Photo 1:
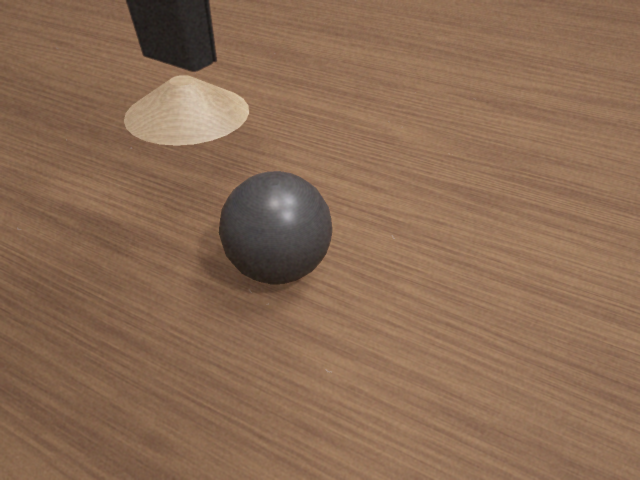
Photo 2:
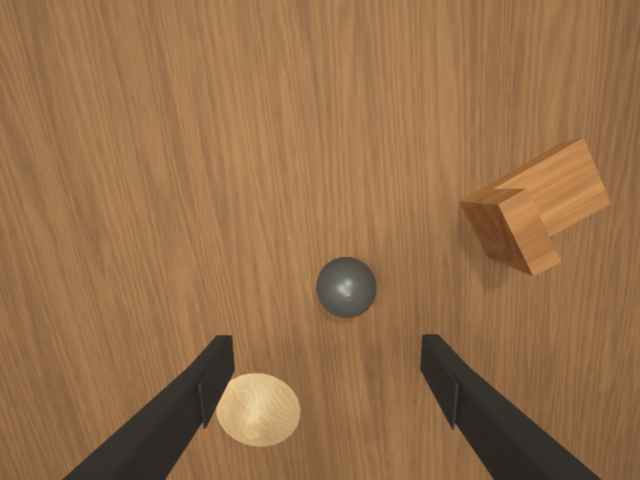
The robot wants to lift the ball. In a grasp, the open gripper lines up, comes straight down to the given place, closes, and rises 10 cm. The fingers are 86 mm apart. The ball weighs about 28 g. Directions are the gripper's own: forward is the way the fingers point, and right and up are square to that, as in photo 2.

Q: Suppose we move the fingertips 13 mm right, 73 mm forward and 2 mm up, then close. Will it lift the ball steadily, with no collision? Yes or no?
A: Yes

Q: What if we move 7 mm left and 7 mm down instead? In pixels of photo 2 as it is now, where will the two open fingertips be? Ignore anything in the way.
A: [220, 366] and [405, 365]

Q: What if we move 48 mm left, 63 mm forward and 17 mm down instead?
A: [197, 321] and [318, 320]
